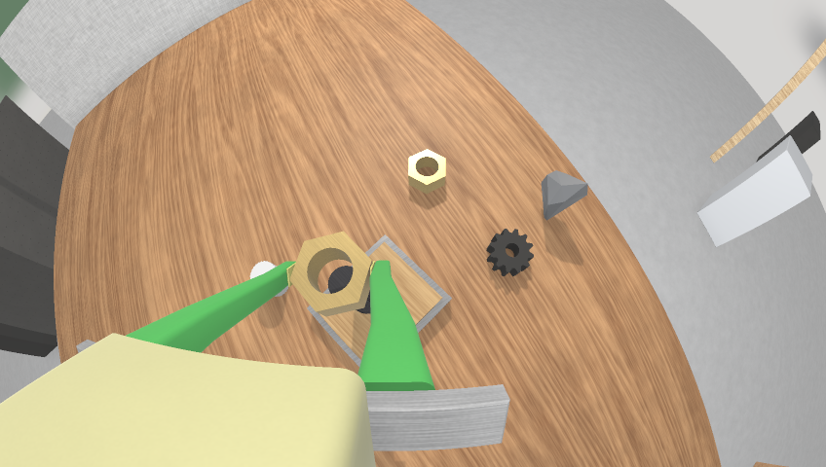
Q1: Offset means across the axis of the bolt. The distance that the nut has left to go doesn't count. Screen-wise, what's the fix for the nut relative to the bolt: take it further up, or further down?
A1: Take it further up on the screen.
